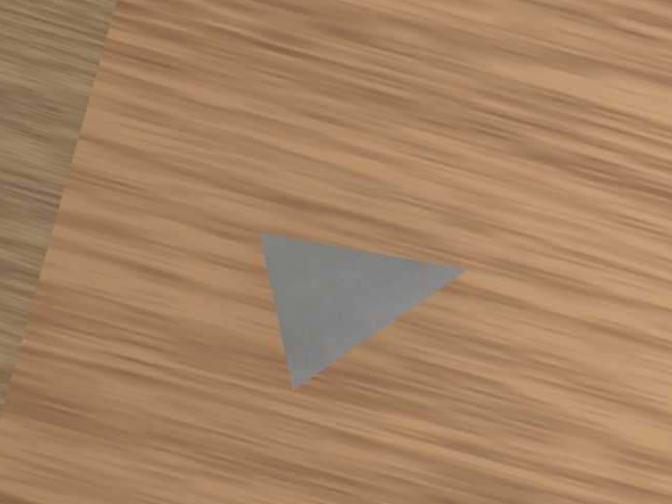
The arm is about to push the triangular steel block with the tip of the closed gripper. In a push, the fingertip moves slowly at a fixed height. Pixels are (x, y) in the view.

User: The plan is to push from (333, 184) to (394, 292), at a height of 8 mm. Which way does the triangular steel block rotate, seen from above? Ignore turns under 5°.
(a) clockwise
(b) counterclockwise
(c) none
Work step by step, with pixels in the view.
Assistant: In the view, it goes mostly down.
The center of mass is at (341, 297).
The push's line passes right of the center of mass.
Pushing down, right of the center of mass, turns it clockwise.
Answer: a
